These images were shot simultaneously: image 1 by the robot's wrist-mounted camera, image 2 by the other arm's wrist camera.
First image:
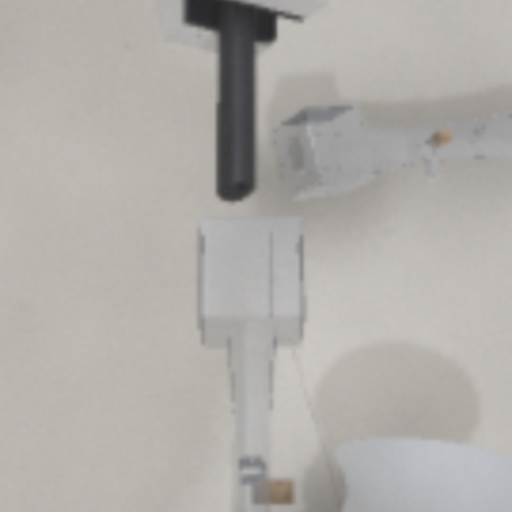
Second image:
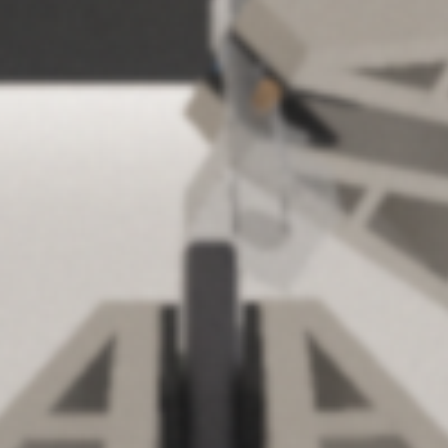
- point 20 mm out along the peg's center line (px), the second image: (208, 165)
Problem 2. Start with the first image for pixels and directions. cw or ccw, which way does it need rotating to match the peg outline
cw
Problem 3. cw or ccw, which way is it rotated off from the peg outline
ccw
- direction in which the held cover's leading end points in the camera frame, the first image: [0.01, -0.94, 0.33]
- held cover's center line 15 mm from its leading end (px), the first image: (251, 369)
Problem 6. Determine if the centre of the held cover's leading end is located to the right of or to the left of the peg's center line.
right
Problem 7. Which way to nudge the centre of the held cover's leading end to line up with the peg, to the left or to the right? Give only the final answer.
left
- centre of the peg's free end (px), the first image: (236, 195)
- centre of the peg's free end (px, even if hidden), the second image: (209, 252)
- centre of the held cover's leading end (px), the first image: (251, 235)
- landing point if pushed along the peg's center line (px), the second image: (262, 260)
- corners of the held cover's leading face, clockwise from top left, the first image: (199, 215), (303, 215), (300, 253), (202, 253)
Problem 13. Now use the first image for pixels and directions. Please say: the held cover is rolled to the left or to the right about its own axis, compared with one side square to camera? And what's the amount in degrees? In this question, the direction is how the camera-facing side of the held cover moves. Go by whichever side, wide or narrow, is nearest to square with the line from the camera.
0°
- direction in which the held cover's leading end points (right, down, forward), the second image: [-0.01, 0.33, -0.94]
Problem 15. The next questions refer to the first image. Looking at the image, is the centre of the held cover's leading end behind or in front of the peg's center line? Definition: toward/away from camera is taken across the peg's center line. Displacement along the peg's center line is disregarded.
in front
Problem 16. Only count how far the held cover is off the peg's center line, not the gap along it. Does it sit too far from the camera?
No.
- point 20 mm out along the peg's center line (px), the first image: (235, 368)
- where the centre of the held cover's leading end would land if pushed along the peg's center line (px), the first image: (251, 180)
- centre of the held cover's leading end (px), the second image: (260, 230)
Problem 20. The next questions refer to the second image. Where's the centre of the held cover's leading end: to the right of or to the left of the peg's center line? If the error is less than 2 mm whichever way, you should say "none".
right
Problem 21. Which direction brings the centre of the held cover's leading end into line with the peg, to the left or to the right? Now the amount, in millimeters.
5 mm left
